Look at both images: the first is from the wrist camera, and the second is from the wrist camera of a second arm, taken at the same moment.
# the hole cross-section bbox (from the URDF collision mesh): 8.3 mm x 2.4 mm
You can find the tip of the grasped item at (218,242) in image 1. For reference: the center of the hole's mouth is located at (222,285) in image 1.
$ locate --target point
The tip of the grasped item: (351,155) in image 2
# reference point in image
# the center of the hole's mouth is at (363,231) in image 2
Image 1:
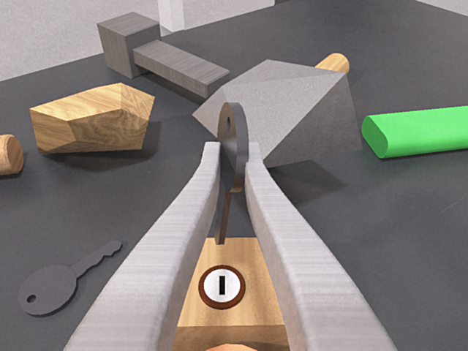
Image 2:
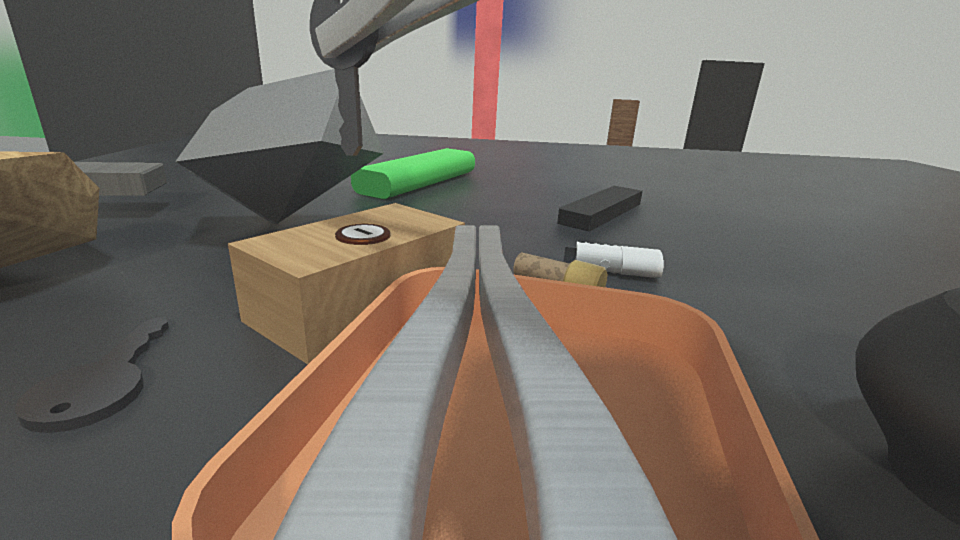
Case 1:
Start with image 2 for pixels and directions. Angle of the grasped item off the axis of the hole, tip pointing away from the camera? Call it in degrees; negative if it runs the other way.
-9.9

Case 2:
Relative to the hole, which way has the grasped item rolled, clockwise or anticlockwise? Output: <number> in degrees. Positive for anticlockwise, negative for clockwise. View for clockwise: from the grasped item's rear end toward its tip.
10.2

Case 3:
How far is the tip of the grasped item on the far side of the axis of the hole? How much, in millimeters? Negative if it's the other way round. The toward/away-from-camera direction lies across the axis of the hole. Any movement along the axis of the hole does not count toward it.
1

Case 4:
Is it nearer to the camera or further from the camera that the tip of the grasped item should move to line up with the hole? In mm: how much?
1 mm nearer

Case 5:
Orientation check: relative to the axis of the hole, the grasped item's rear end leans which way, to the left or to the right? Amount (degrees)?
0.4° left

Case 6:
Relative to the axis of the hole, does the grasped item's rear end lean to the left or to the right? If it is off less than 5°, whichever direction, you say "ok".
ok

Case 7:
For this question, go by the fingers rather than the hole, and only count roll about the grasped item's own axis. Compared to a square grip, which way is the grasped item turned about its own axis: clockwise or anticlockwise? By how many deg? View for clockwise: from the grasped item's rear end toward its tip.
12.2° anticlockwise
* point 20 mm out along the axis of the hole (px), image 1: (222,256)
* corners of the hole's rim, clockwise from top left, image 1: (218,275), (225,275), (225,294), (218,295)
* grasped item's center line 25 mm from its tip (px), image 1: (226,185)
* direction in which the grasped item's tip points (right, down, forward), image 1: [-0.12, 0.80, 0.58]
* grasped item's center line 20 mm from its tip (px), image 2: (347,90)
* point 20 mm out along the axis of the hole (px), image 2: (360,173)
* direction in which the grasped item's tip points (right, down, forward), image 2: [0.00, 0.97, 0.24]
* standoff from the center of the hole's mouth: 26 mm
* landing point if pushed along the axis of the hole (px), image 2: (356,230)
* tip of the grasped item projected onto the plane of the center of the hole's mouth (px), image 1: (218,280)

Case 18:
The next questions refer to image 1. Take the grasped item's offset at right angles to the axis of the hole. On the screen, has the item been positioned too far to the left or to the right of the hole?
It has been positioned too far to the left.

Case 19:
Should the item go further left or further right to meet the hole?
right
